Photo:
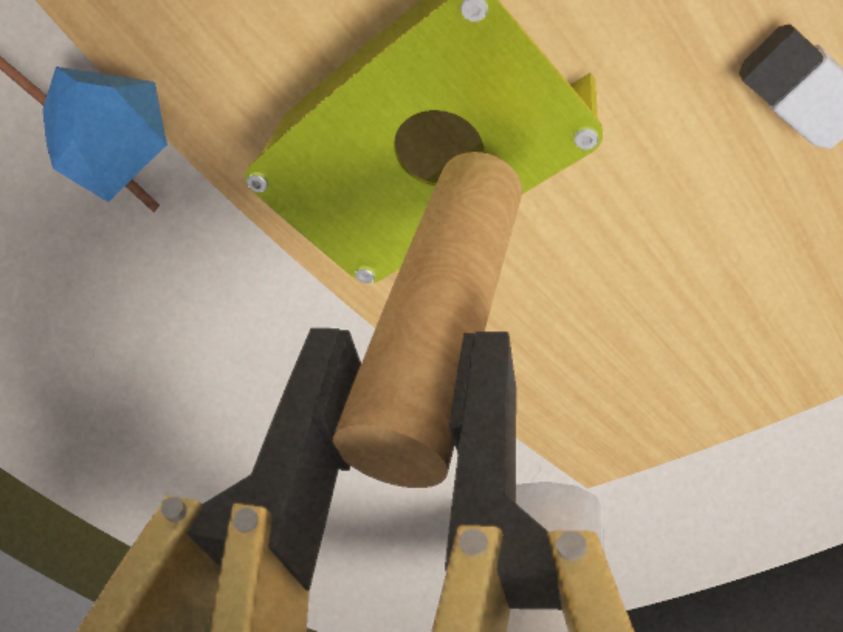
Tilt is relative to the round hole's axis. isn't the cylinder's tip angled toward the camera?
yes

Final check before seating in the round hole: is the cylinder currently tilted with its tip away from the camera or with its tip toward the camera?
It is tilted with its tip 2° toward the camera.

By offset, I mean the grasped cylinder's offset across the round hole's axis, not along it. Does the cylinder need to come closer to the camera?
Yes.

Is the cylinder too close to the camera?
No.

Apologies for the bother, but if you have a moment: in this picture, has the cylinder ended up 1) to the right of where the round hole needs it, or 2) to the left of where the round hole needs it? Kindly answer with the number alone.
1

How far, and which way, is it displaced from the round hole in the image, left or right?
14.0 mm right

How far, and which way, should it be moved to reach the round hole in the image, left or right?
14.0 mm left

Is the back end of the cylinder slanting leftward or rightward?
It slants leftward.

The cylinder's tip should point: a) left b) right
a
